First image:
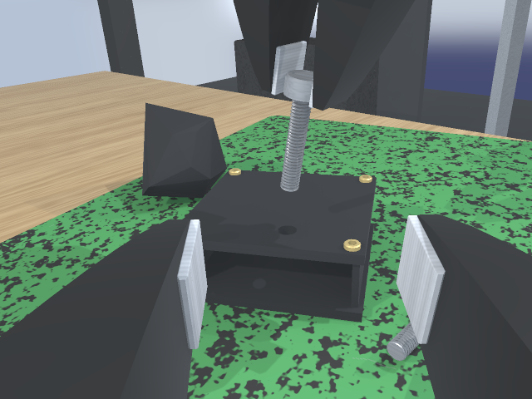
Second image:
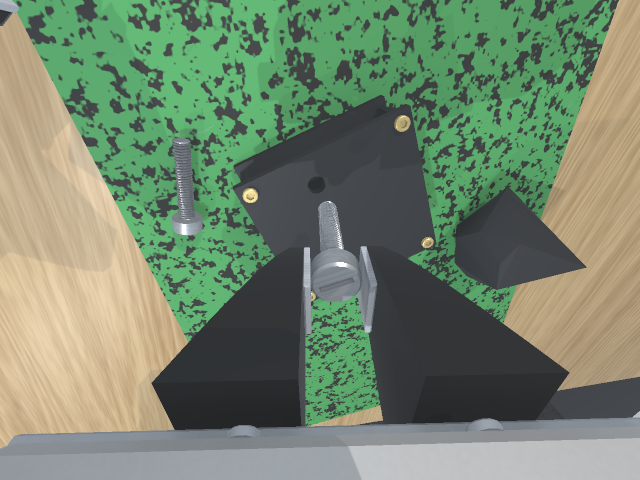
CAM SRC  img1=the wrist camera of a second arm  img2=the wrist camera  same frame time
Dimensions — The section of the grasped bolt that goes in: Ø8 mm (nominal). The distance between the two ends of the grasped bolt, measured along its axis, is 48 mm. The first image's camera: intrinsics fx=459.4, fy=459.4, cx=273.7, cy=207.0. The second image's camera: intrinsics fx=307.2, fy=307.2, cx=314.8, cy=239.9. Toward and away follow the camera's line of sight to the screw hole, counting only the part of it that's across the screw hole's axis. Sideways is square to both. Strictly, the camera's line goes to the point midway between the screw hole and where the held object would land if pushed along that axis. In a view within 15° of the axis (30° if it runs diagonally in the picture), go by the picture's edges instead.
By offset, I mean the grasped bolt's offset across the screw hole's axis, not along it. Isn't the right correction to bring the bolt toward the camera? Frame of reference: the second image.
Yes
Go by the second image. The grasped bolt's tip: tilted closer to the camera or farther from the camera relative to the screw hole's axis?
Farther
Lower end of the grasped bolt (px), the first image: (289, 187)
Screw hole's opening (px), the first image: (287, 230)
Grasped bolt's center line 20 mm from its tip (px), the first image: (295, 144)
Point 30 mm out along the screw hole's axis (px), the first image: (285, 166)
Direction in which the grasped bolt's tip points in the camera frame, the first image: [-0.11, 0.84, 0.54]
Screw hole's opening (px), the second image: (316, 185)
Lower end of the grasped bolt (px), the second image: (327, 209)
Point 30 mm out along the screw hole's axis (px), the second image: (333, 214)
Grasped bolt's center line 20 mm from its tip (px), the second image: (330, 233)
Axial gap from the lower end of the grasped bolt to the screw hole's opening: 19.4 mm
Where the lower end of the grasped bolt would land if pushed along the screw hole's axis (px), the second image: (317, 190)
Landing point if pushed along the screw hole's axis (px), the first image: (290, 227)
